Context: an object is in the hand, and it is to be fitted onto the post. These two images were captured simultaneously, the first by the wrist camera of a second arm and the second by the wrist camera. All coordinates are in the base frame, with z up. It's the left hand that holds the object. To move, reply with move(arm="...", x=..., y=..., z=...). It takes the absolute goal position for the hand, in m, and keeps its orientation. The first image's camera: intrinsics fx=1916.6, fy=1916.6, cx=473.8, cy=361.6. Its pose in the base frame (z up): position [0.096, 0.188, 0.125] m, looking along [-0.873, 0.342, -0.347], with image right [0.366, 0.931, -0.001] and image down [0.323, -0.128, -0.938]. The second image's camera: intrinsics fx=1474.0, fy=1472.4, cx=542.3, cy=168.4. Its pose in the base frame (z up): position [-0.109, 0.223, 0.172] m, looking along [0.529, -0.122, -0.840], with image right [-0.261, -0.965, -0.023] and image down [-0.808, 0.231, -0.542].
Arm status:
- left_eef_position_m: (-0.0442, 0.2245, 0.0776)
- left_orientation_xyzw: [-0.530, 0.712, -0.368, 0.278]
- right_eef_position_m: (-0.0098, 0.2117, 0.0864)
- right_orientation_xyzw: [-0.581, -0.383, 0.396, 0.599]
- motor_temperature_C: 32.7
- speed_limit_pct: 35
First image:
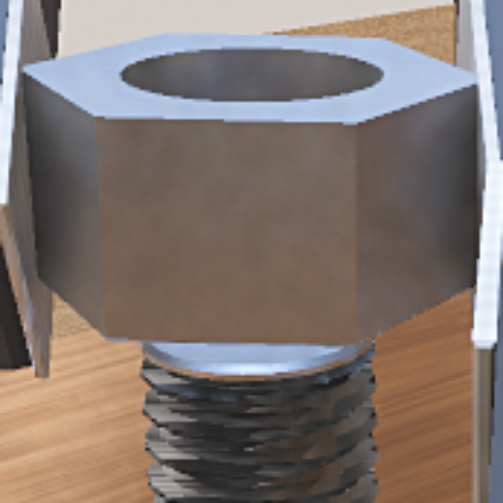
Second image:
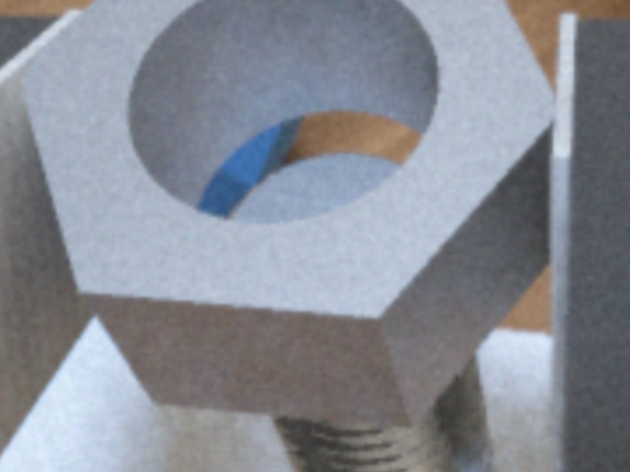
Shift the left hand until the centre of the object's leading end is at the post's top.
move(arm="left", x=-0.0444, y=0.2244, z=0.0734)
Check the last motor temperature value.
32.7 C
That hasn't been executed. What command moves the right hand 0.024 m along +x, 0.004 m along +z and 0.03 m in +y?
move(arm="right", x=0.0142, y=0.2417, z=0.0904)
